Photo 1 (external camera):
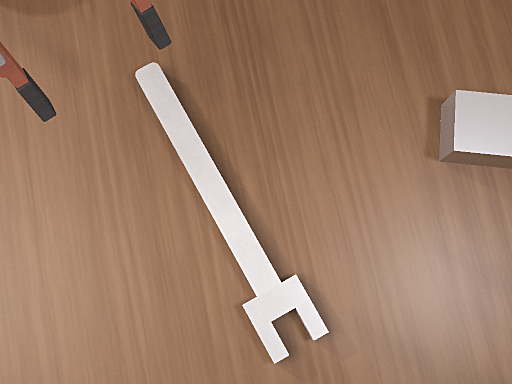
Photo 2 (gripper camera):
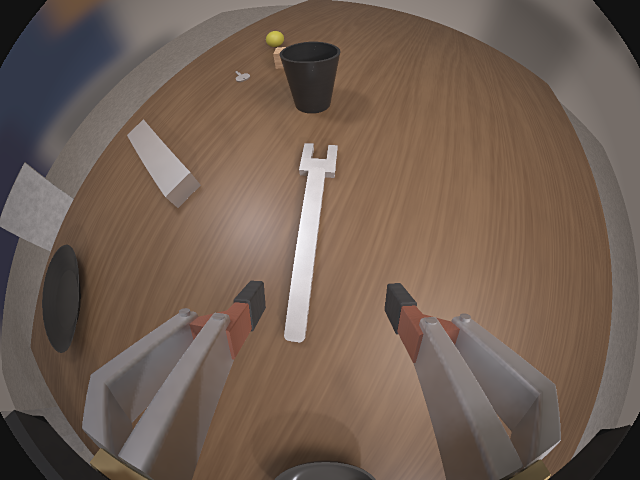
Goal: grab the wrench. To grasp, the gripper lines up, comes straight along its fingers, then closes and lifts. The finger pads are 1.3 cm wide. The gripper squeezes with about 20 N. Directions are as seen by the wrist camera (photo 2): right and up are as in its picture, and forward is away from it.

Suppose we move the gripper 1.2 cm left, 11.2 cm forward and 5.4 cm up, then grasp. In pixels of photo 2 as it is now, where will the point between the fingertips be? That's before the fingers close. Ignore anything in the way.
(310, 214)

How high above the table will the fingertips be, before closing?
1.0 cm

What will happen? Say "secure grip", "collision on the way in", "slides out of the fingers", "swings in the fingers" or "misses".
secure grip

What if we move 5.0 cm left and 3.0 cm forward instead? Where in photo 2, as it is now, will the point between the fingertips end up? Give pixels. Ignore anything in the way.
(248, 284)

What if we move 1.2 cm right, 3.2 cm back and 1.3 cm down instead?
(358, 349)
